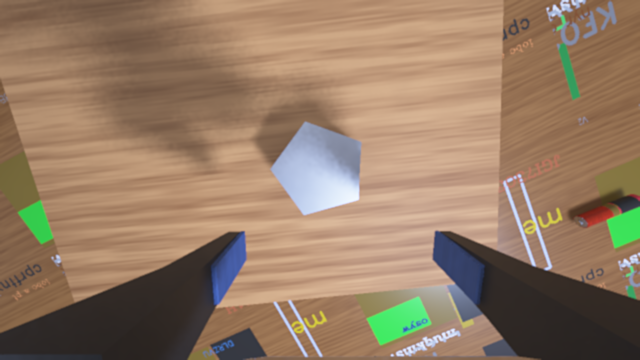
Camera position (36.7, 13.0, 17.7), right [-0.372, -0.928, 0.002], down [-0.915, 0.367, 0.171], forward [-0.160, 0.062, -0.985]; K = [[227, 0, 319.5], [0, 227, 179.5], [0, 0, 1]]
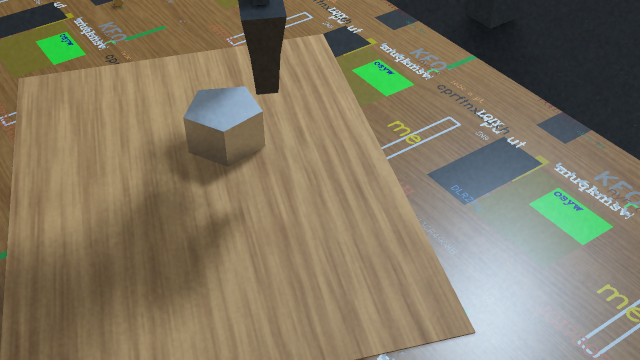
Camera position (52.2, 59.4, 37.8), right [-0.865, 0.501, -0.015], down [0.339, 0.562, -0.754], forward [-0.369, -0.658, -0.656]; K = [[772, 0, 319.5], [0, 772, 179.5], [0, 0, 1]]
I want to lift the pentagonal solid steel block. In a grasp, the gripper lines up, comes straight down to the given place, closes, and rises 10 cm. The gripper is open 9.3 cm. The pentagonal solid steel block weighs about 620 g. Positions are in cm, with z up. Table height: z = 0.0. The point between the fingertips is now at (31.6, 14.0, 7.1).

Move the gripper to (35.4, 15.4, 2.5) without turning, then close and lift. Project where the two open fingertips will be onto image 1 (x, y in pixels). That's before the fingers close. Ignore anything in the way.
(225, 171) and (362, 171)

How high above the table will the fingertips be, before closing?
2.5 cm

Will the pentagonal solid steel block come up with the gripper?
Yes

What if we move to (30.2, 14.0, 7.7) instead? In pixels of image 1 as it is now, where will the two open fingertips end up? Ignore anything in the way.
(254, 275) and (447, 275)

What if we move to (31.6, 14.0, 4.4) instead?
(259, 225) and (410, 225)
